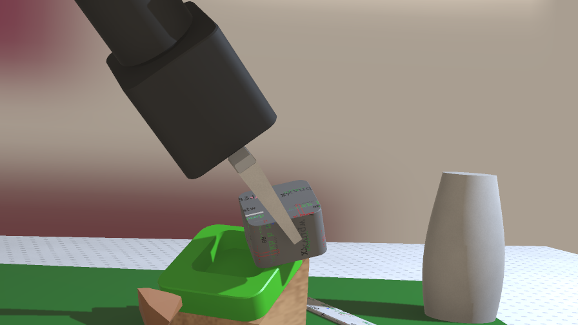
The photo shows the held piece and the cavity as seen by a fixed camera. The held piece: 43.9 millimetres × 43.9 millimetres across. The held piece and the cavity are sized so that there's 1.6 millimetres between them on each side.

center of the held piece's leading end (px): (285, 243)
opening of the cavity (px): (238, 252)
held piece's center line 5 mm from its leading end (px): (284, 236)
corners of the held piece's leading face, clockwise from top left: (244, 234), (311, 218), (329, 253), (257, 270)
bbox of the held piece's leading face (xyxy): [244, 218, 329, 270]
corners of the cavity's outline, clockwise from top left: (222, 228), (289, 236), (257, 279), (186, 269)
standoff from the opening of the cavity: 0 mm
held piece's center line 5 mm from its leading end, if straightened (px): (284, 236)
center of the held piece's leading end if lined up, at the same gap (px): (238, 252)
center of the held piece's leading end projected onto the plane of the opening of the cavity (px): (285, 243)
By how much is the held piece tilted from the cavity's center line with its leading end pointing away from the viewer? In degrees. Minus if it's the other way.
0
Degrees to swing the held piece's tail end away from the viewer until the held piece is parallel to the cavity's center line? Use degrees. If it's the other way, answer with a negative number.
0
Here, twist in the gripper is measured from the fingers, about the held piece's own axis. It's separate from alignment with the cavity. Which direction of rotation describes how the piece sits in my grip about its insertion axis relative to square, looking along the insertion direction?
Clockwise
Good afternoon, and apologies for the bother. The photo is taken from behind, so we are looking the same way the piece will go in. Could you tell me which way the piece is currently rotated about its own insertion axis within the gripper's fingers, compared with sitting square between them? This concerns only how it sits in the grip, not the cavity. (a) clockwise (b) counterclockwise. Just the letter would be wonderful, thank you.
a
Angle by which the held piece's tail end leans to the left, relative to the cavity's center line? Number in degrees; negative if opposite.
0
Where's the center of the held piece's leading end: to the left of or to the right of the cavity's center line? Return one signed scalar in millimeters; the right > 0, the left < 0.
29
